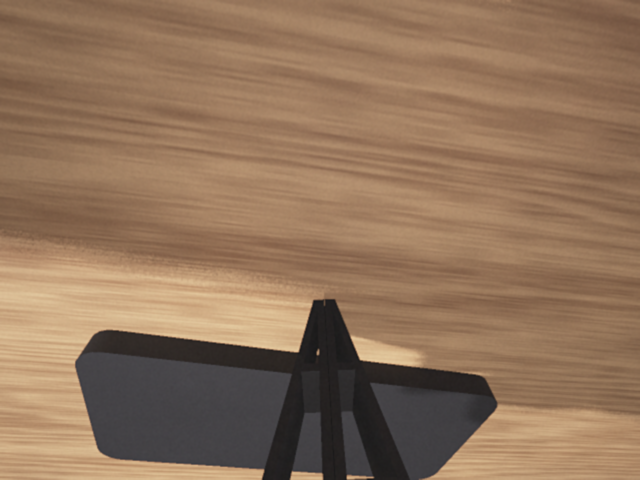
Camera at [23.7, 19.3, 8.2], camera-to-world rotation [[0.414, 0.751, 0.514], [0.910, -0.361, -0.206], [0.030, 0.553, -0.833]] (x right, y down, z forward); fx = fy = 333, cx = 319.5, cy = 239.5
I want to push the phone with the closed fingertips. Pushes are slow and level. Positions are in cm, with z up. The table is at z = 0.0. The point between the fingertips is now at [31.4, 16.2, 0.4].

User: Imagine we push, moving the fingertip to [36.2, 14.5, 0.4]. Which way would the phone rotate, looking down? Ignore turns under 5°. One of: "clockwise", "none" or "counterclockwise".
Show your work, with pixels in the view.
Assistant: The push goes from [324, 318] to [333, 403].
In the view, it goes mostly down.
The center of mass is at [291, 418].
The push's line passes right of the center of mass.
Pushing down, right of the center of mass, turns it clockwise.
Answer: clockwise

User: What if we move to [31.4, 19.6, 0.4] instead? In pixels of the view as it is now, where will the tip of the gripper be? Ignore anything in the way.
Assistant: [424, 284]

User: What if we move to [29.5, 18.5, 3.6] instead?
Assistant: [392, 341]
